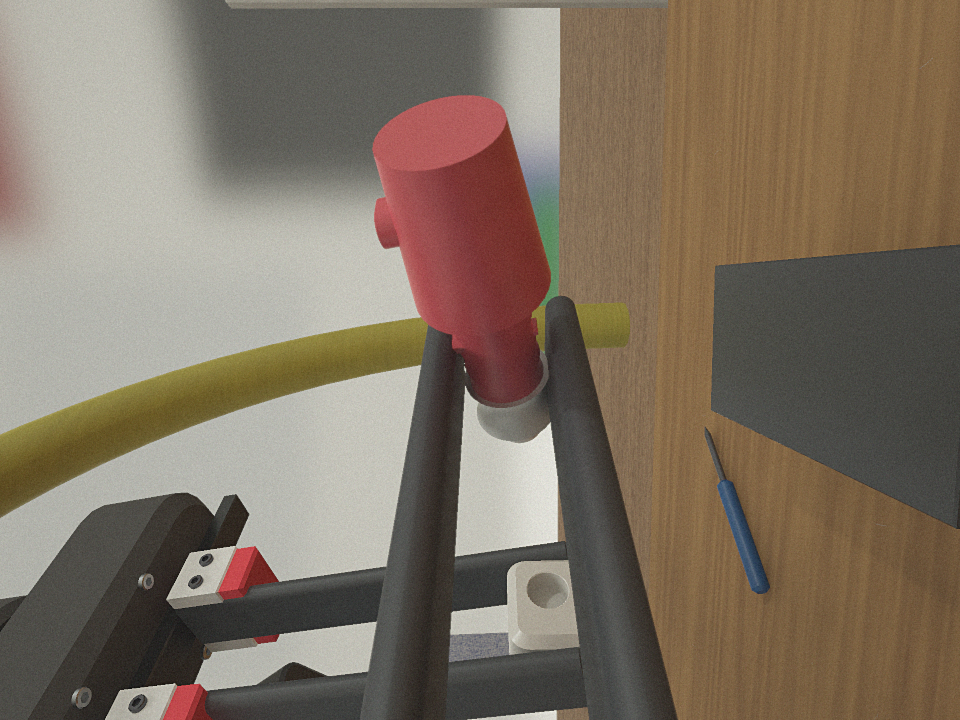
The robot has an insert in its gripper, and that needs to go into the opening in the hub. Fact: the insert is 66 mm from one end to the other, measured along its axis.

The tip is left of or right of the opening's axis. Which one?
Left
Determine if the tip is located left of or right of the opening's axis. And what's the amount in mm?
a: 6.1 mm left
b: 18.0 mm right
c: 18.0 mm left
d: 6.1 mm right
a
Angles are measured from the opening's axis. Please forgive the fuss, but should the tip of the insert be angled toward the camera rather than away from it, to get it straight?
Yes
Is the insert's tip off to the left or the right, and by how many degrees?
The right, 8°
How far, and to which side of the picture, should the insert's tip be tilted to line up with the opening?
8° to the left
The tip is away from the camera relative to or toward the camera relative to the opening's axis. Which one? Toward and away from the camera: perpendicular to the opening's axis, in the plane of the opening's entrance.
Toward
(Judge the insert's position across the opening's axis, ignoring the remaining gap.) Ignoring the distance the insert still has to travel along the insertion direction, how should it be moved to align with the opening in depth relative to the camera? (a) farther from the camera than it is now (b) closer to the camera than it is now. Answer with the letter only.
a
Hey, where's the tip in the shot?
[521, 424]
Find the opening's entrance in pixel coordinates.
[547, 589]
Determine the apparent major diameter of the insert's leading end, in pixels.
43 px
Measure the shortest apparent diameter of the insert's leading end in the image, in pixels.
35 px
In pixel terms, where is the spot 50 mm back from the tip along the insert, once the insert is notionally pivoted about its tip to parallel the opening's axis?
[516, 185]
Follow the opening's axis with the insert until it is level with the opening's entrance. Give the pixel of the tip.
[524, 591]
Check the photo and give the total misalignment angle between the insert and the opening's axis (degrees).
18 degrees
